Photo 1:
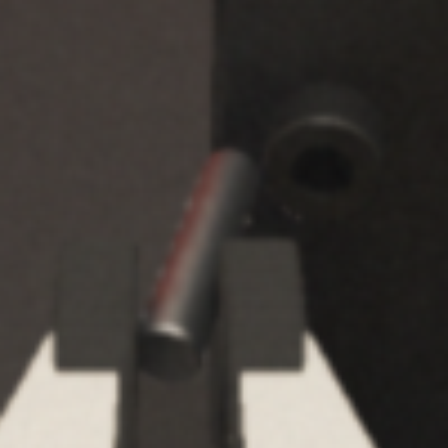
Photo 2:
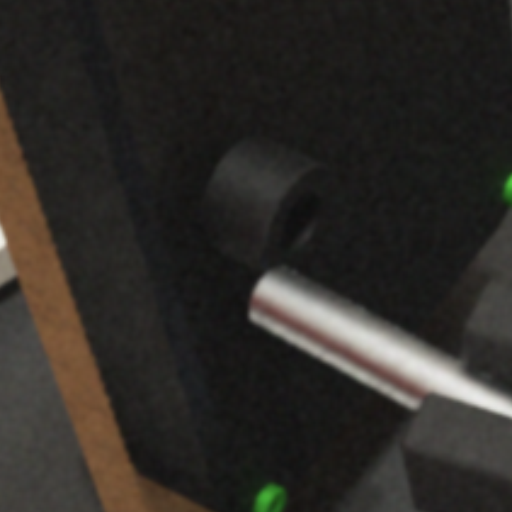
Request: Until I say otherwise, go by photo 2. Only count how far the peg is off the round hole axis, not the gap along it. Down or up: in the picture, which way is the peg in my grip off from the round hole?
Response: down
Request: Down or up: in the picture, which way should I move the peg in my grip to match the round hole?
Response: up
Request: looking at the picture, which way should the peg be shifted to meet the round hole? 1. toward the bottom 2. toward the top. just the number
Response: 2
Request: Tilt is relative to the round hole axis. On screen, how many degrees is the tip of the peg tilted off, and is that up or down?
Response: 3°, up
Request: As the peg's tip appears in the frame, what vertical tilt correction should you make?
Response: Tip tilted down
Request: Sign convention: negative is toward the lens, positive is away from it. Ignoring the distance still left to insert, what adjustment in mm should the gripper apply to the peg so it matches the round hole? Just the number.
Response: 5
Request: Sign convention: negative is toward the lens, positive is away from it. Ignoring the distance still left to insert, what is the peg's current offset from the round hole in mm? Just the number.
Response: -5
